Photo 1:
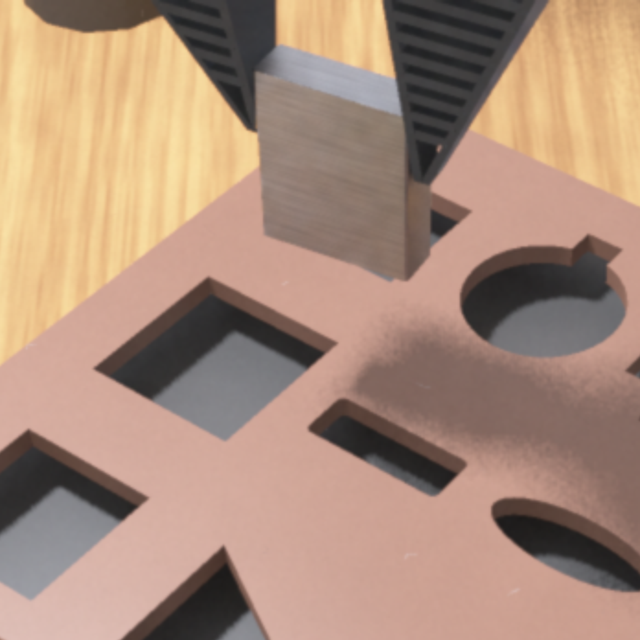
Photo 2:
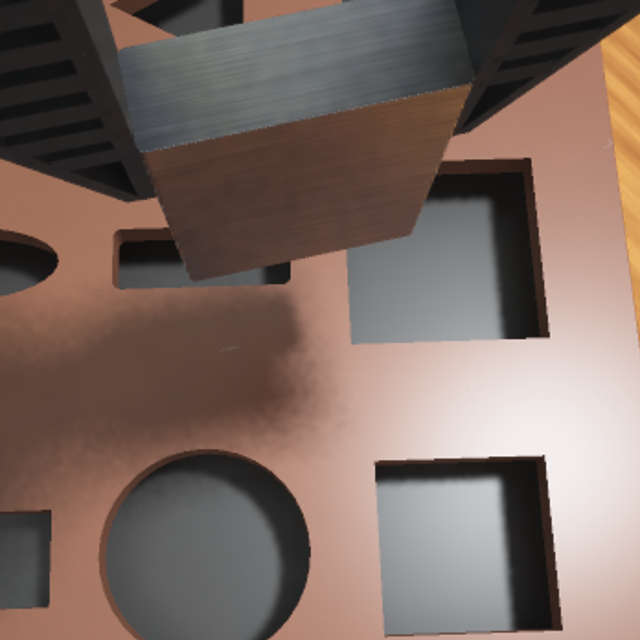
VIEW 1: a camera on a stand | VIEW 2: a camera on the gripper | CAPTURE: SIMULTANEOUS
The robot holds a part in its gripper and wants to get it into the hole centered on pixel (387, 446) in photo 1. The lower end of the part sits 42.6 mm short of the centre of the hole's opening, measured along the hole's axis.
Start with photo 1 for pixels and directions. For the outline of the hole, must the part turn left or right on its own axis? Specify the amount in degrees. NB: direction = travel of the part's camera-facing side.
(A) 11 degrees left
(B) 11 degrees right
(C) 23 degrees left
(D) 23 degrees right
A
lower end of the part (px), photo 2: (294, 223)
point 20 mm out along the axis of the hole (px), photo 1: (382, 386)
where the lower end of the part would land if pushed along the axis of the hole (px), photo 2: (294, 314)

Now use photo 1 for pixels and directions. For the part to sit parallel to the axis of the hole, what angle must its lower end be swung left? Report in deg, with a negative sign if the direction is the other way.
-3

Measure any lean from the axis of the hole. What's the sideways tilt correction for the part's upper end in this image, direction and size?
Left, 3°

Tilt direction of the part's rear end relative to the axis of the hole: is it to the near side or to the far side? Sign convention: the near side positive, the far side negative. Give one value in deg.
-3

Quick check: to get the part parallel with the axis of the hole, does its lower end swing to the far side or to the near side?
far side
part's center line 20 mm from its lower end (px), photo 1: (345, 171)
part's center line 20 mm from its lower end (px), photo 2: (294, 166)
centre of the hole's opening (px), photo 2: (201, 256)
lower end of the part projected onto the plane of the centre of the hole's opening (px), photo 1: (358, 378)
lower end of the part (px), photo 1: (346, 244)
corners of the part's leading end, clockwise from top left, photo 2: (175, 212), (396, 165), (413, 234), (190, 282)
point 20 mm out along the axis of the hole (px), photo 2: (189, 213)

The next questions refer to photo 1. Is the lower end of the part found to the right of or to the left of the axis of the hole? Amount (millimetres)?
5.6 mm left

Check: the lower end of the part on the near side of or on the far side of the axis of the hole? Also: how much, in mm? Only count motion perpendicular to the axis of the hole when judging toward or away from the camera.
24.6 mm to the far side
